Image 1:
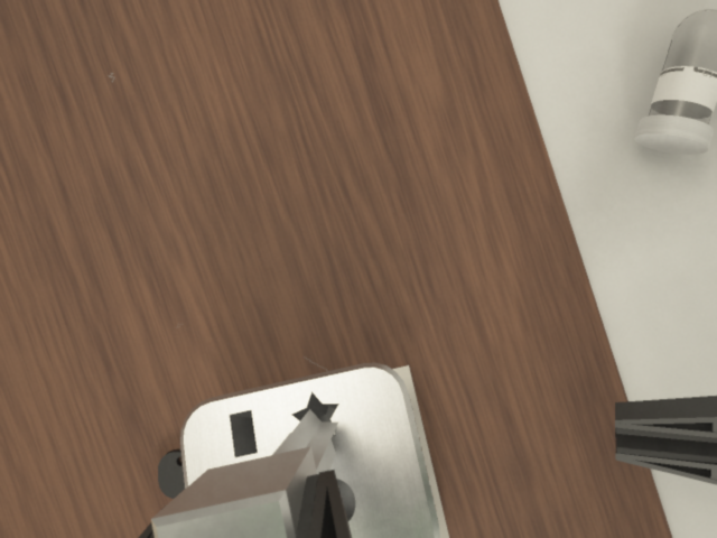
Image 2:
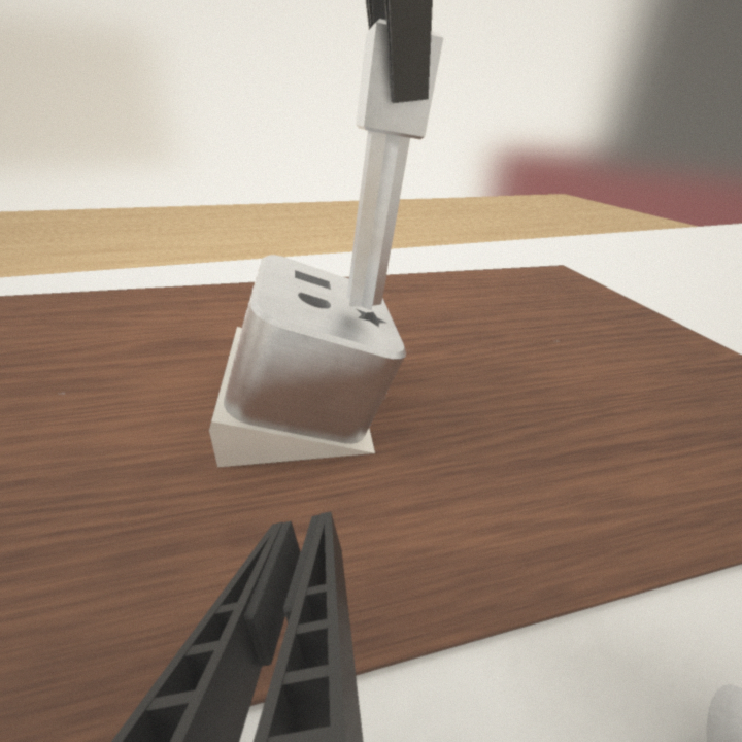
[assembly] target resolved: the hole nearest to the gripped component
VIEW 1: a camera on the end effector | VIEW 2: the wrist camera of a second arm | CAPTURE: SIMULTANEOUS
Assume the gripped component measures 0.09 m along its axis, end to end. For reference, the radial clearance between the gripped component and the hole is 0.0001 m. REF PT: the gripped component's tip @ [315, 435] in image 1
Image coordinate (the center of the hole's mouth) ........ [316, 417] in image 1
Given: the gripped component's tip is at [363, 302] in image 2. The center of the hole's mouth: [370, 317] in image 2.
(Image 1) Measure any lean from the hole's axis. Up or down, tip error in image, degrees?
Up 13.6°
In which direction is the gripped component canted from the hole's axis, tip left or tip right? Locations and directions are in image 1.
left
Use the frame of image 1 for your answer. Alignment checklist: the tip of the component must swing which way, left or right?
right
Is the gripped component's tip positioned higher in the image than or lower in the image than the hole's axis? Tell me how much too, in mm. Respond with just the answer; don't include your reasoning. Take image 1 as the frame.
lower, 5.6 mm
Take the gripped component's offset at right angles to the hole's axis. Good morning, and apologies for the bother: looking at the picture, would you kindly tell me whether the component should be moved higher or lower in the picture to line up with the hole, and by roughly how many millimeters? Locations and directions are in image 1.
Higher, by 5.6 mm
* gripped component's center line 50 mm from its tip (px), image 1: [283, 489]
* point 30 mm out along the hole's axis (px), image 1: [296, 411]
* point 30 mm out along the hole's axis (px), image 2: [399, 252]
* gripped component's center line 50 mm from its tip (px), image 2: [382, 172]
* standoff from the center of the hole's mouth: 5.1 mm
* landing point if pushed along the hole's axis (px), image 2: [358, 313]
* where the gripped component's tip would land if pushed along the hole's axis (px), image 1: [318, 436]
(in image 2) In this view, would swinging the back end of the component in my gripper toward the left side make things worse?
Yes
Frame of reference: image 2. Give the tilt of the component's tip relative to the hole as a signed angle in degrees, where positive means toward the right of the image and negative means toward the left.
+13.3°
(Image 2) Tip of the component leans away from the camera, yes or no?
Yes
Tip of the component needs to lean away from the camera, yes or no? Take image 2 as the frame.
No
